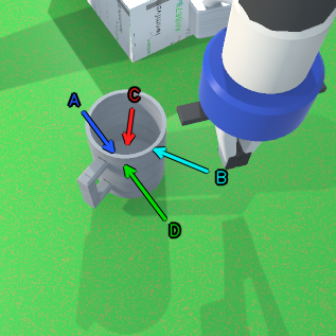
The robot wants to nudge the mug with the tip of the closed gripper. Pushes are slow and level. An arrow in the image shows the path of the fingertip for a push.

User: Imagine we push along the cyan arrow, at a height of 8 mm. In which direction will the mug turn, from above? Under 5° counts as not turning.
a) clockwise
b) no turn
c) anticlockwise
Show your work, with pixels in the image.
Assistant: The push goes from (207, 171) to (155, 149).
In the image, it goes mostly left.
The center of mass is at (124, 154). Projected to the push's height, it's at (126, 167).
The push's line passes above the center of mass.
Pushing left, above the center of mass, turns it counterclockwise.
Answer: c
